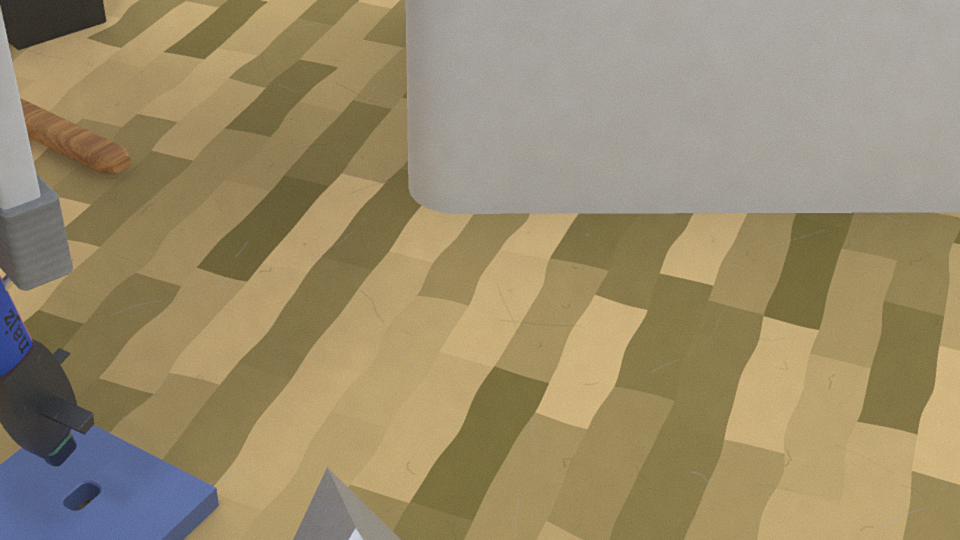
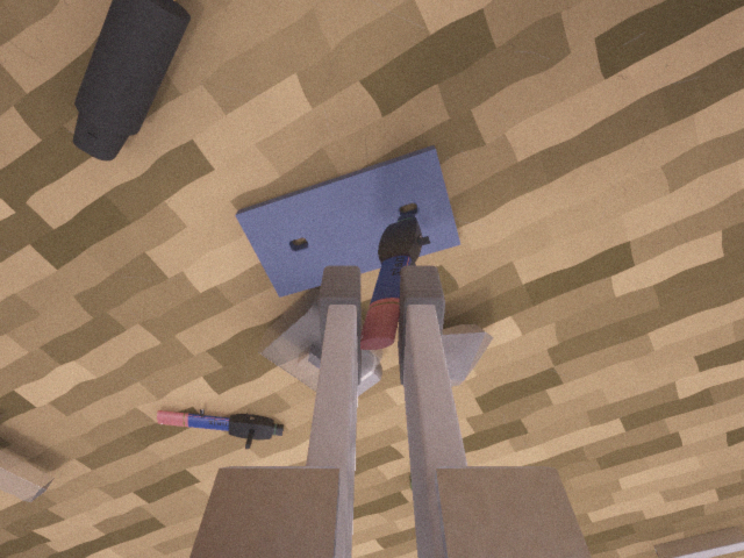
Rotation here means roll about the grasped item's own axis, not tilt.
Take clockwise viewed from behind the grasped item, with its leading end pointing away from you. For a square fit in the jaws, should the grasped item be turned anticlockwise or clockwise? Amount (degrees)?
clockwise, 22 deg

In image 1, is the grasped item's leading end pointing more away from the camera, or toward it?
away

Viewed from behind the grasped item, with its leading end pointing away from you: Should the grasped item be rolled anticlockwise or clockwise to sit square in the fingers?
clockwise

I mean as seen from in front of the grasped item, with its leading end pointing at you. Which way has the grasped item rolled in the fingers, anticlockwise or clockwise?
clockwise
